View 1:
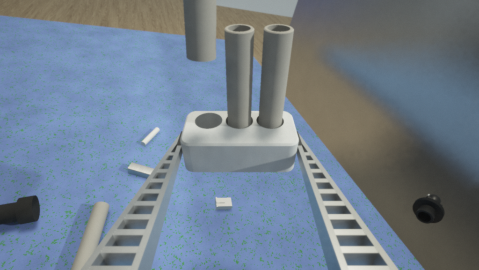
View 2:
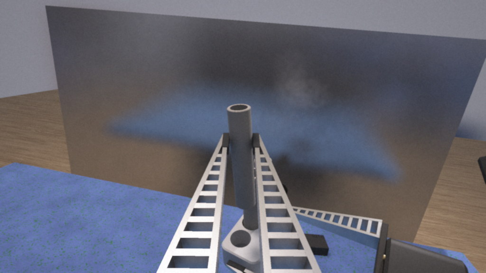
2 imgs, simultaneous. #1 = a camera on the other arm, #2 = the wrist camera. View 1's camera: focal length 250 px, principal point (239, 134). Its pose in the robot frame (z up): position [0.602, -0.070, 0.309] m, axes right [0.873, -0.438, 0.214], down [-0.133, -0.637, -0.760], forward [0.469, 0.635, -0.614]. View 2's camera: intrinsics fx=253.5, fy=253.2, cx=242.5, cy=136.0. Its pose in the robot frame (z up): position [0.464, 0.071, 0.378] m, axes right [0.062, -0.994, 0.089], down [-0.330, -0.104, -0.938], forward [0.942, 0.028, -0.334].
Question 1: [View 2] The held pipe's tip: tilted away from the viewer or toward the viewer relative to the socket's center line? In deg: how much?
Toward, 5°
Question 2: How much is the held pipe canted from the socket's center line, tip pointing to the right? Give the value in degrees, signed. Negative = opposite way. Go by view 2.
2
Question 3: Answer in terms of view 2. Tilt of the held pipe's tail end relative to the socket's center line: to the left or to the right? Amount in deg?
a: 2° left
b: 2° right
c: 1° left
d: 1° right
a
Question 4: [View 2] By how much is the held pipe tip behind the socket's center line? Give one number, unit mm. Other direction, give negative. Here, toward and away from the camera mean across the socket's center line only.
-3.3
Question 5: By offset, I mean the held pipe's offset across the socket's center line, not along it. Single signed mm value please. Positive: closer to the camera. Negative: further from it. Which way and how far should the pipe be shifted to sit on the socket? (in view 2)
-3.3
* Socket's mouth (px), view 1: (208, 120)
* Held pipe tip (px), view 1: (201, 57)
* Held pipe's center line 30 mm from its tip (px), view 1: (199, 2)
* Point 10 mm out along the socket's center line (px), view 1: (207, 109)
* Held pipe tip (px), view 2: (245, 202)
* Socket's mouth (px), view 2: (240, 238)
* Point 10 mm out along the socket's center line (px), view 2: (240, 231)
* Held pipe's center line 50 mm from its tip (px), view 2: (242, 154)
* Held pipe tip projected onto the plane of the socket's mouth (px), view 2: (246, 241)
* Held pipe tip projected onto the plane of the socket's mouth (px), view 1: (208, 125)
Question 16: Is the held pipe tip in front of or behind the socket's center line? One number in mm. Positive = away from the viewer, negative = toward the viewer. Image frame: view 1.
-6.6
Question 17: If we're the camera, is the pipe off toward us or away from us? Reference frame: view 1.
toward us
